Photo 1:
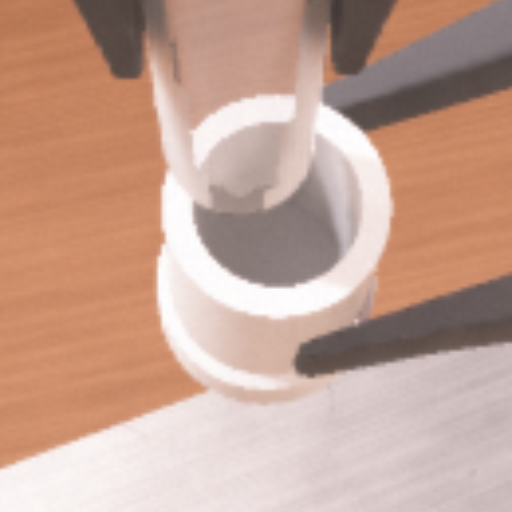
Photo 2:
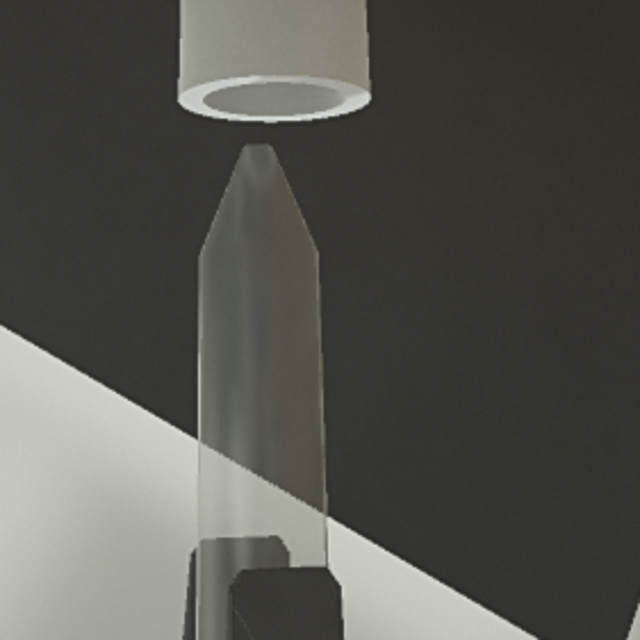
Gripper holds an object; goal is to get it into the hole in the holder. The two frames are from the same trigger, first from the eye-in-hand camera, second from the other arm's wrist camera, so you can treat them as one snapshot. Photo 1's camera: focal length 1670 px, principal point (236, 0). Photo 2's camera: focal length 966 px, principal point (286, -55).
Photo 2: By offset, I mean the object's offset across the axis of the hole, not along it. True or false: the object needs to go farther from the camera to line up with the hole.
False
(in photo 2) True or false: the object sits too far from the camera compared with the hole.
True
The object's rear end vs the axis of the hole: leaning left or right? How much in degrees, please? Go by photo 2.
0°
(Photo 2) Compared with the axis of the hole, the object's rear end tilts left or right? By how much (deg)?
0°
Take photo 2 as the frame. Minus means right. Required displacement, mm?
-2.4 mm
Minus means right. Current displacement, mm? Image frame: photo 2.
2.4 mm
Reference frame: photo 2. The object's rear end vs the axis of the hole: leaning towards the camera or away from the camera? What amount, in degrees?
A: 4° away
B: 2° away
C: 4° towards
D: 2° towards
B
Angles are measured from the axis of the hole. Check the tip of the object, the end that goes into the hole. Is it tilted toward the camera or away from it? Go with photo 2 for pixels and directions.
Toward the camera
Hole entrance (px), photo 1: (277, 203)
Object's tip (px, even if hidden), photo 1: (239, 179)
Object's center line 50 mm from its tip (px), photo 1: (236, 9)
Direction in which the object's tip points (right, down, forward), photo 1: [0.01, 0.39, 0.92]
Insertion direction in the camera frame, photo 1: [-0.02, 0.40, 0.92]
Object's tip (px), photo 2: (257, 146)
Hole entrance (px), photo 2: (274, 100)
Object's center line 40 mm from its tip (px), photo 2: (261, 472)
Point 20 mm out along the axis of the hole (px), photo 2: (276, 252)
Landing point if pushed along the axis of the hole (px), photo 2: (257, 107)
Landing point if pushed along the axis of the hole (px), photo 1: (238, 194)
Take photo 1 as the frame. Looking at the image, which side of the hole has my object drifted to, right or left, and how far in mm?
Left, 4.5 mm
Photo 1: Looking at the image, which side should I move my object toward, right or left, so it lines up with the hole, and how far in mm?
Right, 4.5 mm
